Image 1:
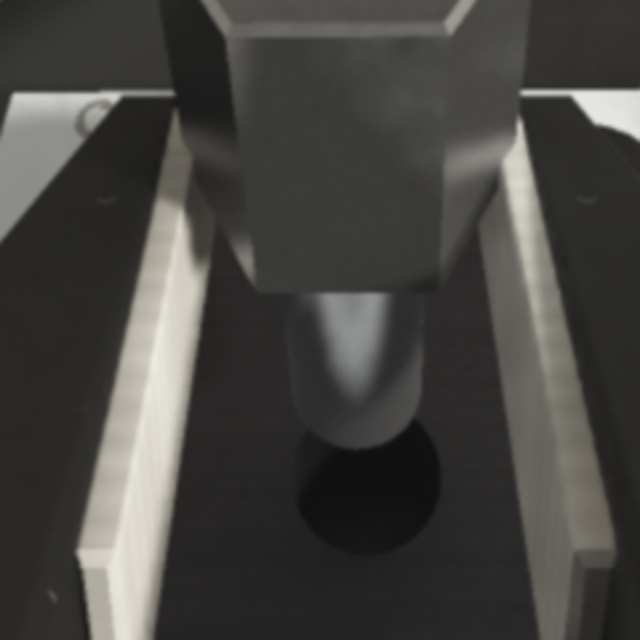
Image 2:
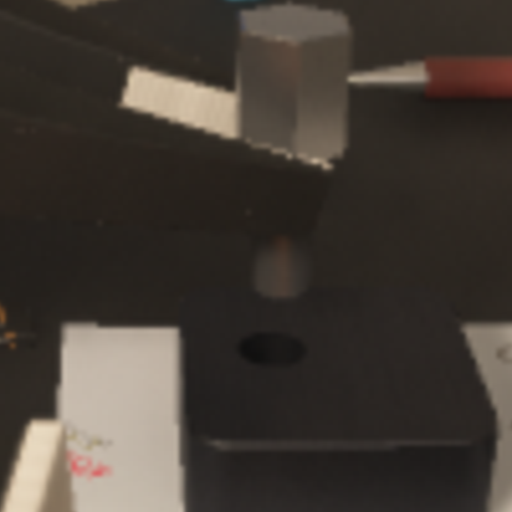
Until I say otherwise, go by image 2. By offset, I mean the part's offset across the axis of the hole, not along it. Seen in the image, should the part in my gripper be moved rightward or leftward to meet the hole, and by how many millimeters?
Leftward, 1.0 mm

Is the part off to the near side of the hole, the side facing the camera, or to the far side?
far

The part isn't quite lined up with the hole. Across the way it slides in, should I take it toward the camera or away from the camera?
toward
